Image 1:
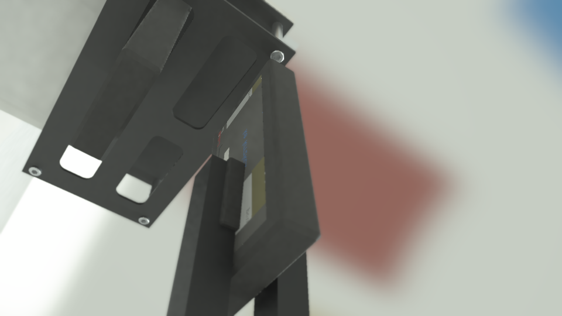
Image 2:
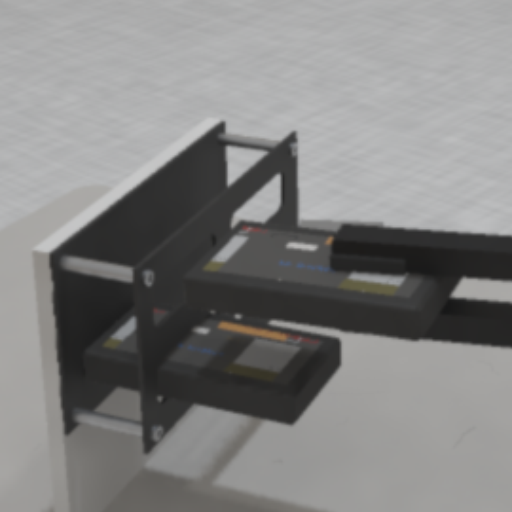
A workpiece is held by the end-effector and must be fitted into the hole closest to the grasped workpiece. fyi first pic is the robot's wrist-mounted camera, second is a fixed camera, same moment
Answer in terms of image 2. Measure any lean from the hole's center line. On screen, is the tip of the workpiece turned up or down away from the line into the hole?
down
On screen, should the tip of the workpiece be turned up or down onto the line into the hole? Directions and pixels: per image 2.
up
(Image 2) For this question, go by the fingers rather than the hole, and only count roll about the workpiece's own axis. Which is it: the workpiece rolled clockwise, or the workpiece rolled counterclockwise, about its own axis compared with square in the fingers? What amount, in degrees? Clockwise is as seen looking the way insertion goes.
0°
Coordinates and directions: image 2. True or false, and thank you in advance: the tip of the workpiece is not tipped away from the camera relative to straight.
False
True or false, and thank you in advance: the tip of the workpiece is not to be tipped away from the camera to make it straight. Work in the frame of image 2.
True
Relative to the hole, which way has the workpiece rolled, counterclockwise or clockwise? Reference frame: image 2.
Counterclockwise
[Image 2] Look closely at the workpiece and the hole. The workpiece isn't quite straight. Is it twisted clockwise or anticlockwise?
anticlockwise
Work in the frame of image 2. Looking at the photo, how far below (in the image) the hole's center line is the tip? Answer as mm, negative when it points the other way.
-7
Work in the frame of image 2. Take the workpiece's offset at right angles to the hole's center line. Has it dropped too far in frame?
No
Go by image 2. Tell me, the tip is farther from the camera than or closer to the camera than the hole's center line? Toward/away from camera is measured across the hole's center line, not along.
Closer
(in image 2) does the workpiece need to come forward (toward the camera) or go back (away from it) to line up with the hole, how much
back, 16 mm
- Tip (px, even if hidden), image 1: (252, 105)
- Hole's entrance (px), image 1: (212, 86)
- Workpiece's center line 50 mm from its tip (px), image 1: (252, 193)
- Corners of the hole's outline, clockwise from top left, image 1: (226, 31), (260, 55), (200, 132), (168, 114)
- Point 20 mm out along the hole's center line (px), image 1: (206, 110)
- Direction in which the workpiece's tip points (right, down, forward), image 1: [-0.05, -0.64, 0.77]
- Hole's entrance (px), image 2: (186, 279)
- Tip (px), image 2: (212, 262)
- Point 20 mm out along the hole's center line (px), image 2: (238, 288)
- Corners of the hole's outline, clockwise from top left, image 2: (152, 287), (215, 230), (217, 271), (154, 331)
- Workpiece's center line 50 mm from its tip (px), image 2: (351, 280)
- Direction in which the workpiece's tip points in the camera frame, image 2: [-0.90, -0.08, 0.43]
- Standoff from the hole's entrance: 16 mm
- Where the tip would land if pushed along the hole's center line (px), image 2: (169, 254)
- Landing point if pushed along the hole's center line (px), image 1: (254, 86)
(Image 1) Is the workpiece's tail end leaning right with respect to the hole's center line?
Yes
